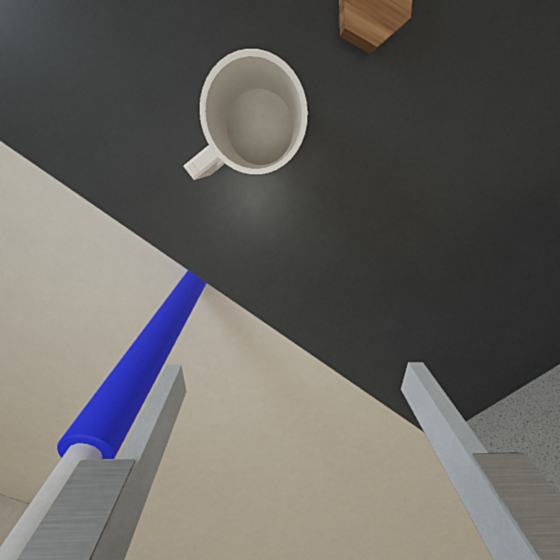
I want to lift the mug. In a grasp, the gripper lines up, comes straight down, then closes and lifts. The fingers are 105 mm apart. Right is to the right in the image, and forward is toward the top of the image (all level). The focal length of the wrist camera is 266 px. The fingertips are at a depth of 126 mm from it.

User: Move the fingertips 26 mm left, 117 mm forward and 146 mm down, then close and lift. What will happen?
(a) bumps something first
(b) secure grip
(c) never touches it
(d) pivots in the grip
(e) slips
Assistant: b

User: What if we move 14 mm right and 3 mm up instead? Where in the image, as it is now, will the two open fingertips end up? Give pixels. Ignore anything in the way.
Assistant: (211, 383) and (436, 381)

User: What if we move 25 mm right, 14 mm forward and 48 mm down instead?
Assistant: (245, 302) and (414, 301)

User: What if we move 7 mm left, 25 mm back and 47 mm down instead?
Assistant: (200, 353) and (356, 352)

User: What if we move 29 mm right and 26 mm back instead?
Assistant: (248, 415) and (449, 412)

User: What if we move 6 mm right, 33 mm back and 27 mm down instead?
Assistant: (215, 384) and (384, 383)

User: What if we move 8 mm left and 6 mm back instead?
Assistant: (169, 388) and (386, 386)

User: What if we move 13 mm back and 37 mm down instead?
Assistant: (205, 348) and (374, 347)
